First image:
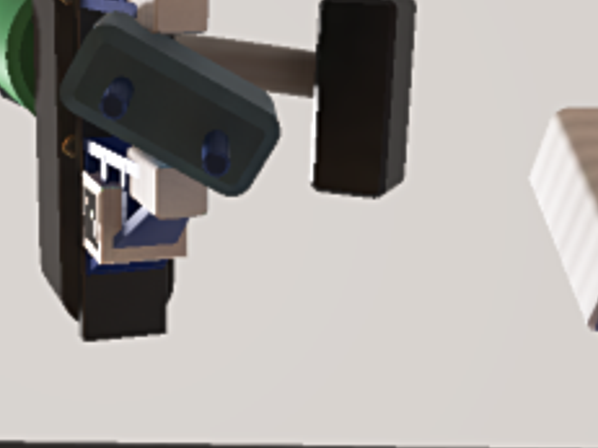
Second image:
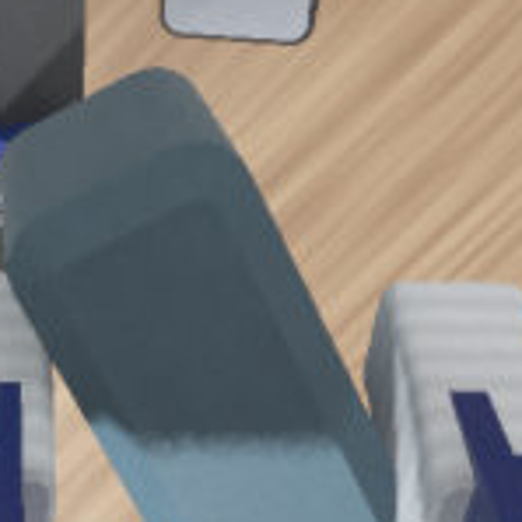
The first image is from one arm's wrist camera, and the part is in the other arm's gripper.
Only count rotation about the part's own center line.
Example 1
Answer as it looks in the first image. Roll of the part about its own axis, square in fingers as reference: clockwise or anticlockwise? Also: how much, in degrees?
30° clockwise

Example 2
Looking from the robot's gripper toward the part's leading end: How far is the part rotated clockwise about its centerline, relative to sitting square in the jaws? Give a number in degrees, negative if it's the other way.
-30

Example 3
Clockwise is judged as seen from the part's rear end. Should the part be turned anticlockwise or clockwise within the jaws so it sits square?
clockwise

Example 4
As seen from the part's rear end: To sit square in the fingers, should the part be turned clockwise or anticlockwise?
clockwise
